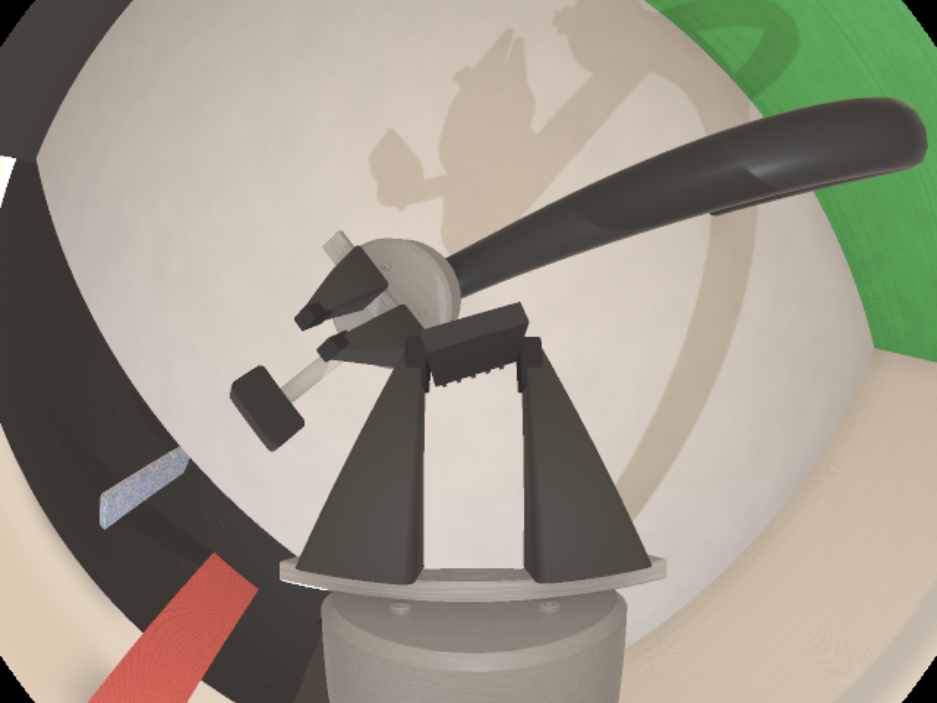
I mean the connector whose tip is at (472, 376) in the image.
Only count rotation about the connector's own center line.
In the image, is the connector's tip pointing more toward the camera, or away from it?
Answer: away

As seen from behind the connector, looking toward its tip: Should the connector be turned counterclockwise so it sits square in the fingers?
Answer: no

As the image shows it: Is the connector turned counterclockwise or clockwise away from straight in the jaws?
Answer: counterclockwise

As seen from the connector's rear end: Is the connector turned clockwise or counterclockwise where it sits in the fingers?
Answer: counterclockwise
